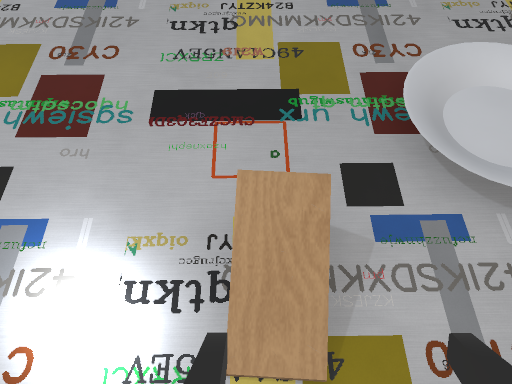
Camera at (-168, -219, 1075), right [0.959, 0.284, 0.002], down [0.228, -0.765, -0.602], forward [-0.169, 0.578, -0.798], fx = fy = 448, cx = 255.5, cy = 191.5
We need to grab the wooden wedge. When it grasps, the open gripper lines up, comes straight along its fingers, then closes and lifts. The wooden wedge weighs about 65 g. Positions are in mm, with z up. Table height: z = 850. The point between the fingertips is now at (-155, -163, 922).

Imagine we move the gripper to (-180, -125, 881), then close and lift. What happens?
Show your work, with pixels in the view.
Open fingertips: (207, 282) and (366, 282)
Their height above the table: 31 mm
Way in: clear.
Between the pads: nothing. They close 8 mm short of it.
Answer: The fingers miss it, and close on air.

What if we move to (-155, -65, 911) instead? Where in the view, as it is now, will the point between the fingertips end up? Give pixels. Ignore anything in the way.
(370, 159)

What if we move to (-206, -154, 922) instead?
(206, 283)
